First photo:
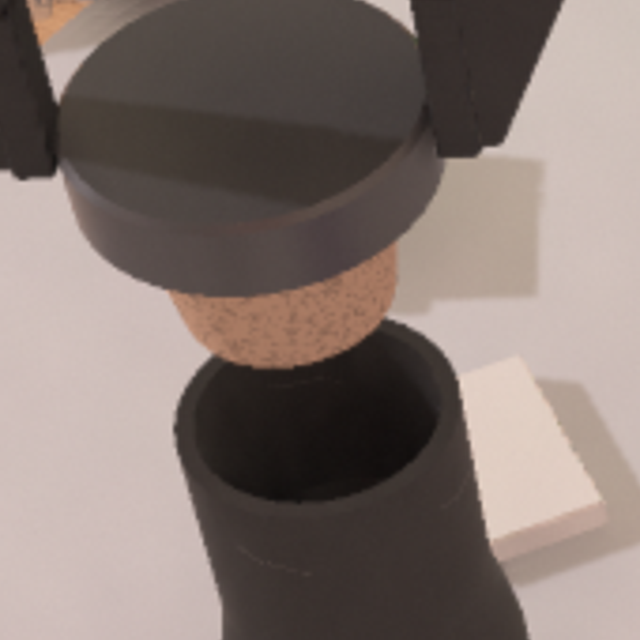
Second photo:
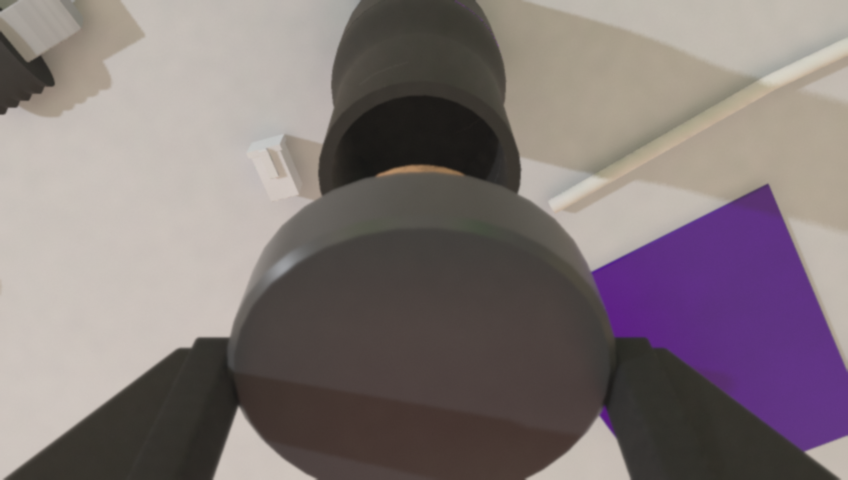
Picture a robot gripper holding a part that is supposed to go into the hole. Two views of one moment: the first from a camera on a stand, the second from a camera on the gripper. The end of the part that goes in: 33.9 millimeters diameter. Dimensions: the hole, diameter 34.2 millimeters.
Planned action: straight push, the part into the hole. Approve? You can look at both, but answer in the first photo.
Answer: Yes. It's lined up and straight, so slide it straight in.
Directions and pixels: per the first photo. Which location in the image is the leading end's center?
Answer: (289, 291)
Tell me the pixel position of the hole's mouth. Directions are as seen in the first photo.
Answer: (317, 411)
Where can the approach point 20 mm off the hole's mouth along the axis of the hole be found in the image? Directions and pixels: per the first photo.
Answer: (292, 305)
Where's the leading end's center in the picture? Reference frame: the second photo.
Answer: (421, 242)
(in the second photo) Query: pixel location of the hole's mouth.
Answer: (419, 179)
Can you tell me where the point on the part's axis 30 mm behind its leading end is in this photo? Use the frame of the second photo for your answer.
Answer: (421, 372)
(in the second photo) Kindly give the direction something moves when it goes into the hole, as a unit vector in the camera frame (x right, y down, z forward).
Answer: [-0.01, -0.53, 0.85]
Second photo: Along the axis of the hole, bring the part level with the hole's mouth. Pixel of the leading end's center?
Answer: (420, 179)
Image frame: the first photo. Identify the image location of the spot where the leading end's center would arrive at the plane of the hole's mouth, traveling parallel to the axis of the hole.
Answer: (318, 411)
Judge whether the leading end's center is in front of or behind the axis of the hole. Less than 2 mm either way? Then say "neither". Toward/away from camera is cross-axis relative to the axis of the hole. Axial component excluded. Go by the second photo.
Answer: neither
